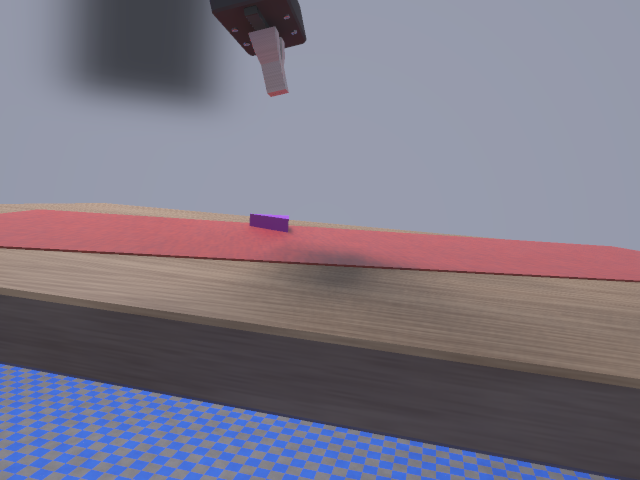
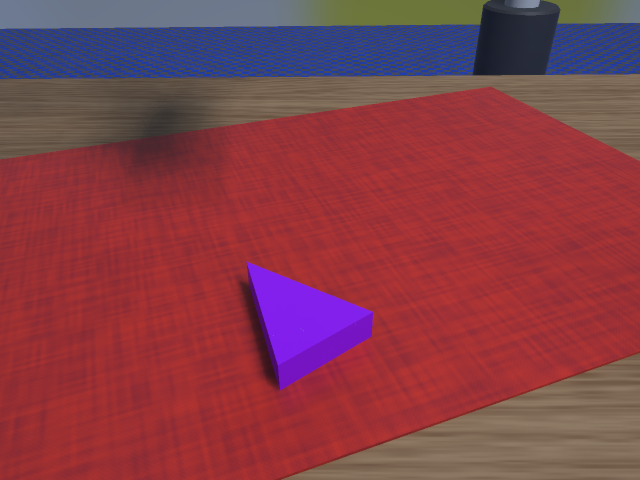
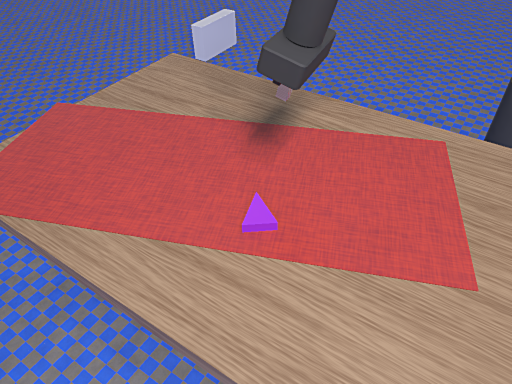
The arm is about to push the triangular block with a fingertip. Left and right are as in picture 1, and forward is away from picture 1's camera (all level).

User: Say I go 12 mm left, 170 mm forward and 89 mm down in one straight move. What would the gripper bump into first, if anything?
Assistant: Nothing
